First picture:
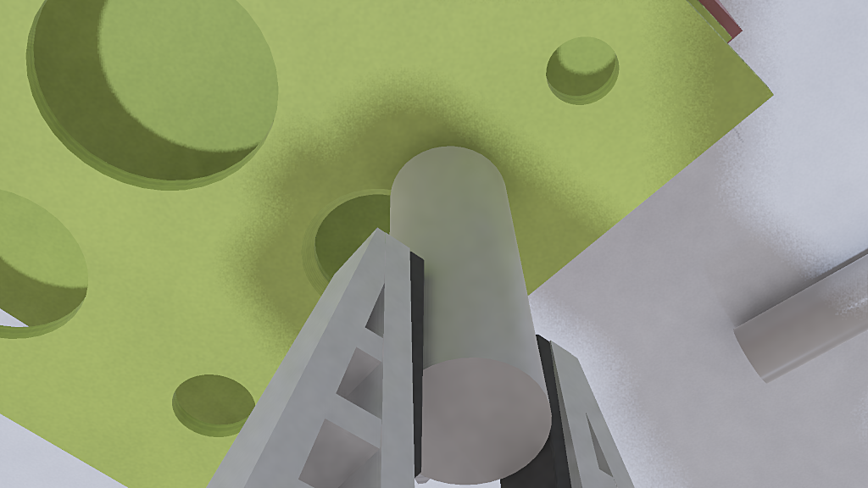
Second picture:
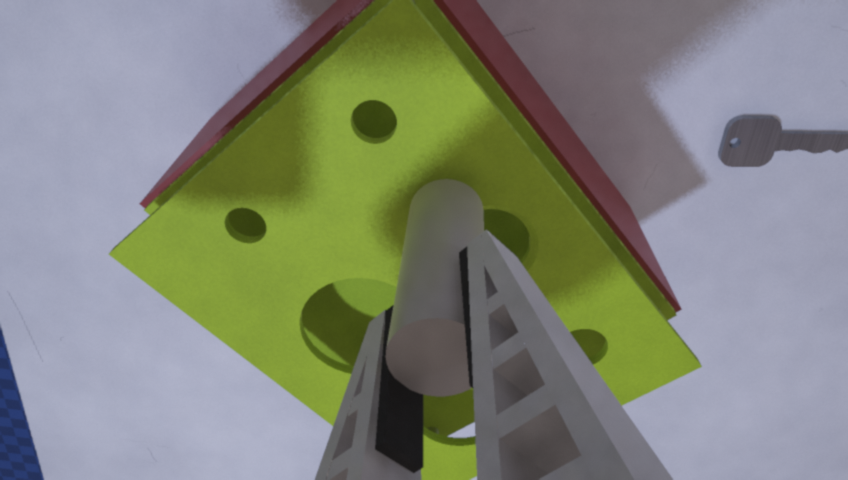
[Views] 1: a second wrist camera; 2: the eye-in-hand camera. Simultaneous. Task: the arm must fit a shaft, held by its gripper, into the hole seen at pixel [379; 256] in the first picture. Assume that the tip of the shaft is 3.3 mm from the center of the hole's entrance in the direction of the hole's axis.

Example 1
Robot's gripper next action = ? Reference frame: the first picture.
Tilt the shaft's tail end 2.1 degrees away from the viewer, pivoting on its tip. Shift the shaft 10.4 mm to the left and 12.3 mm away from the viewer. Then push it straight in.

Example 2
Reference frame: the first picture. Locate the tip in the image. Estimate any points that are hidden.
(448, 199)

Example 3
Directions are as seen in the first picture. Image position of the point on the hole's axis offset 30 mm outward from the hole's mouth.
(371, 381)

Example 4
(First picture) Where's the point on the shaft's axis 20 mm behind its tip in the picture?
(455, 271)

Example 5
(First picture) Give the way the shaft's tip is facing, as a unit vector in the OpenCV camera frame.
[-0.03, -0.51, 0.86]

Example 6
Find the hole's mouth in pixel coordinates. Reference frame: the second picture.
(489, 248)

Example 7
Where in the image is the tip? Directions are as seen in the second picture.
(446, 212)

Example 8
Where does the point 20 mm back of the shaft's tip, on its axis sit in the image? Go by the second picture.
(443, 259)

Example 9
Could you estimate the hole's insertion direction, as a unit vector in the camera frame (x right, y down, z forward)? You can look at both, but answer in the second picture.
[0.03, -0.55, 0.84]

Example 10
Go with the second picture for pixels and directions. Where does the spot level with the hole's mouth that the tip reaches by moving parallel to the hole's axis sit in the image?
(446, 205)

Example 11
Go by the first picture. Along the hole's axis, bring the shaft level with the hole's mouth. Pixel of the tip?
(448, 188)
